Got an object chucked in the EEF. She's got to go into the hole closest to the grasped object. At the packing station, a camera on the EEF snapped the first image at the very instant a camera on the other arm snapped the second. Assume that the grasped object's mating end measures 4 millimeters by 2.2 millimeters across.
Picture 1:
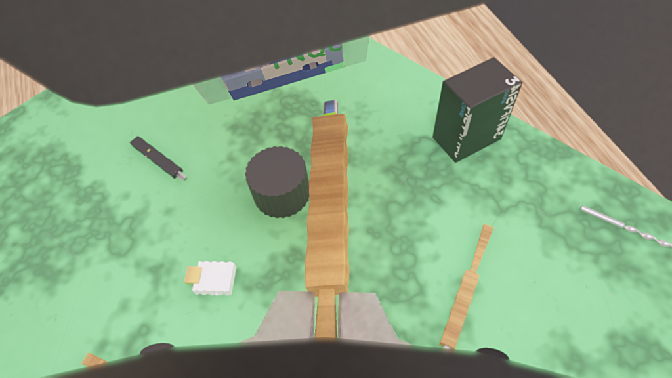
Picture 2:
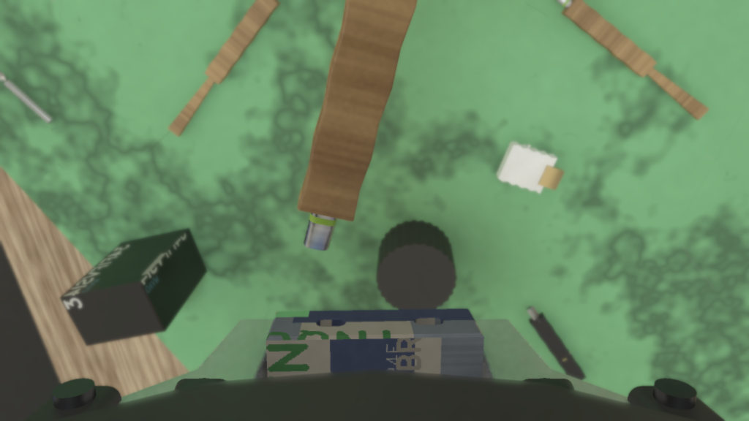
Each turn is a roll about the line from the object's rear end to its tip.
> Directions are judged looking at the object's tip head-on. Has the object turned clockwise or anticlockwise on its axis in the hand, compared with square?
Clockwise
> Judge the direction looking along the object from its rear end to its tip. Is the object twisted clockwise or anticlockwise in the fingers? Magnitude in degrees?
Anticlockwise, 12°
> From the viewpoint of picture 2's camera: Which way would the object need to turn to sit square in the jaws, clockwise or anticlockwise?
Clockwise
